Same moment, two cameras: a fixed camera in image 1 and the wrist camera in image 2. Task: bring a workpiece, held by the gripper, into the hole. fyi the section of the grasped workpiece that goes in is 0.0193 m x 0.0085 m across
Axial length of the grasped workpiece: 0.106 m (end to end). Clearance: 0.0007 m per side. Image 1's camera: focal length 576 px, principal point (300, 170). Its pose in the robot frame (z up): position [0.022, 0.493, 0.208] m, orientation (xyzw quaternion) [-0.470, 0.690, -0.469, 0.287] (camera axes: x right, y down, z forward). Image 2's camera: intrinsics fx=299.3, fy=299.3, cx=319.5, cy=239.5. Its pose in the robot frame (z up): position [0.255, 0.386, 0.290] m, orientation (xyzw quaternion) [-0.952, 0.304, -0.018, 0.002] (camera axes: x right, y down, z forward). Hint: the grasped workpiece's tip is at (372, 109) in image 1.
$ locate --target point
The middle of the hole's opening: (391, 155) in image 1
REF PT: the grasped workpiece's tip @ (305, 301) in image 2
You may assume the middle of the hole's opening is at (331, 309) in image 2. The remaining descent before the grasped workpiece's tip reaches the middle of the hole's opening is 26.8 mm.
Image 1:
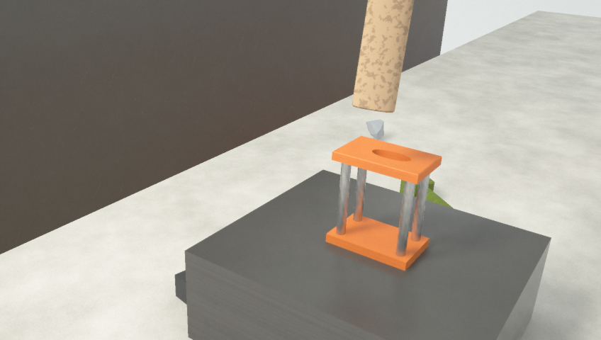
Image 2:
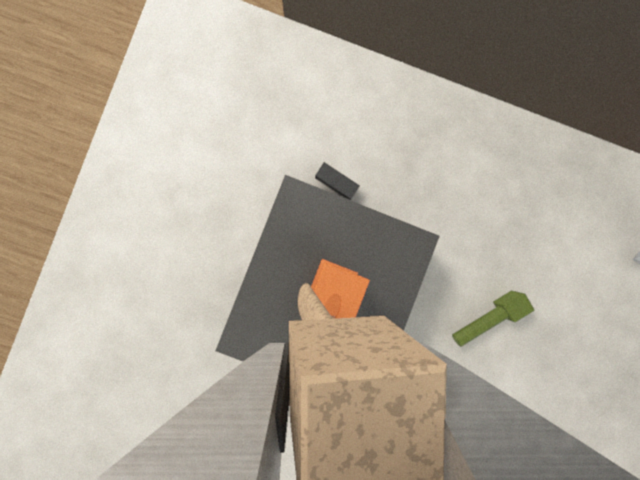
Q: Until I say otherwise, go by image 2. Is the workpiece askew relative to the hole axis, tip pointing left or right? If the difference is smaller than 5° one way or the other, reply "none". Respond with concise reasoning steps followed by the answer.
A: Tip at (305, 301)
50 mm back along its center line: (322, 335)
If it were straight, that would be at (303, 328)
The difference has a component of 18.7 px right
At about 2.79 px/mm, that's 18.7 / 2.79 = 6.7 mm
Its rear end leans asin(6.7 / 50) = 8° that way, so its tip points left
So: Left

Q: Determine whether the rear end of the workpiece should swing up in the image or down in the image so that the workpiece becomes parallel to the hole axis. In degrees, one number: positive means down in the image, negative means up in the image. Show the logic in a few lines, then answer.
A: Tip at (305, 301)
50 mm back along its center line: (322, 335)
If it were straight, that would be at (303, 328)
The difference has a component of 7.6 px down in the image
At about 2.8 px/mm, that's 7.6 / 2.8 = 2.7 mm
Its rear end leans asin(2.7 / 50) = 3° that way, so its tip points up in the image
So: -3

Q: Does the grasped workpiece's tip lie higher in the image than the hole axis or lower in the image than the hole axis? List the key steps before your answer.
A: Tip at (305, 301), hole at (331, 309)
Gap along the axis ≈ 26.8 mm
Pushed straight in, it lands at (306, 293)
Its miss has a component of 16.4 px up in the image
Scale that way ≈ 1.63 px/mm
Offset = 16.4 / 1.63 = 10.1 mm
So: Higher

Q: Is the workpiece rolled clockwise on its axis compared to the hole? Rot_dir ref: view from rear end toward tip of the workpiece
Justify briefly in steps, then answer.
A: Across its tip, its midline runs from (299, 301) to (312, 301)
Matched to the hole, that would run from (299, 299) to (312, 303)
So it's rolled about 22° counterclockwise
So: No
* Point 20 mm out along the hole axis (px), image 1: (395, 116)
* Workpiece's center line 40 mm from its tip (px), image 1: (387, 17)
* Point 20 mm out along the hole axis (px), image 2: (334, 317)
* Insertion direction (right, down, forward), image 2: [-0.03, 0.01, 1.00]
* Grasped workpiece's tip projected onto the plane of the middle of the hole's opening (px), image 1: (367, 164)
